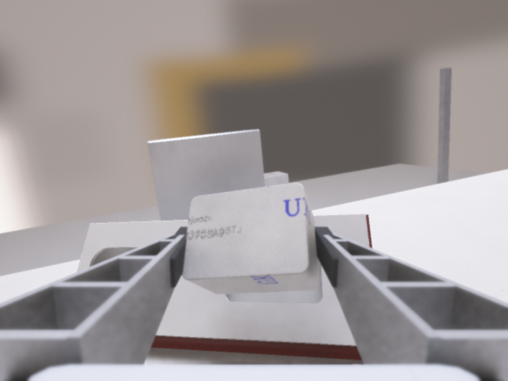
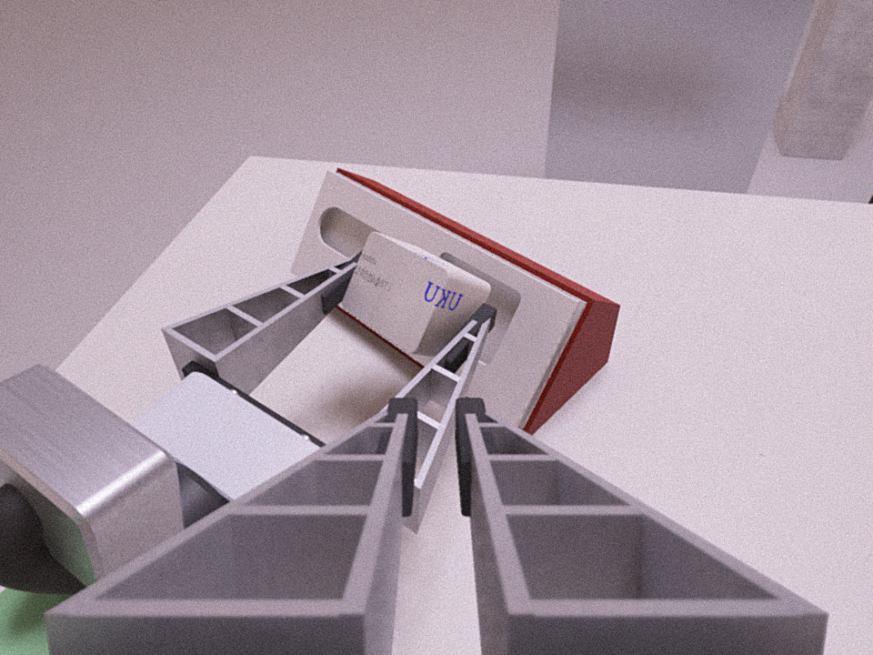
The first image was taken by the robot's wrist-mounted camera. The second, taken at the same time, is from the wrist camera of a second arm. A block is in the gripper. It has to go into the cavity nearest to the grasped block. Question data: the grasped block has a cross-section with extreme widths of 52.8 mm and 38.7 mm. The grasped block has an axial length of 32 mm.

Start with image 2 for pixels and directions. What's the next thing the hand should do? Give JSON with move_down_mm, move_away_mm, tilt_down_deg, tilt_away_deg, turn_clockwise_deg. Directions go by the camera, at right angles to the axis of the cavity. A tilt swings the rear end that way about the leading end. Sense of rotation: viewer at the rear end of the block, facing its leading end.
{"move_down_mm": 0.9, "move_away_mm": 0.2, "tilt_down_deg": 5, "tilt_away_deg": -3, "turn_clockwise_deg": 2}

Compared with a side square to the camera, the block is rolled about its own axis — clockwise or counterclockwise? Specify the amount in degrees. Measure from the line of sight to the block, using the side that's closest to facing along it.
clockwise, 12 degrees
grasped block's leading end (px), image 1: [263, 252]
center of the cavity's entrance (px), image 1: [272, 265]
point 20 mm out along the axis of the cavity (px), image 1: [266, 257]
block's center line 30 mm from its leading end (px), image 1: [244, 231]
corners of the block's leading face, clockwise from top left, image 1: [218, 222], [313, 211], [320, 290], [212, 294]
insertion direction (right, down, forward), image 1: [0.22, 0.41, 0.88]
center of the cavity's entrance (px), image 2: [464, 307]
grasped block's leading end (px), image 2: [435, 301]
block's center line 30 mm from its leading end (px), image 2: [393, 290]
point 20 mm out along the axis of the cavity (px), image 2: [442, 304]
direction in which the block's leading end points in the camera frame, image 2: [0.61, 0.13, 0.78]
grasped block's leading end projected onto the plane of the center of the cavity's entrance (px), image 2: [465, 305]
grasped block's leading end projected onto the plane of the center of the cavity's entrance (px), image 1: [272, 263]
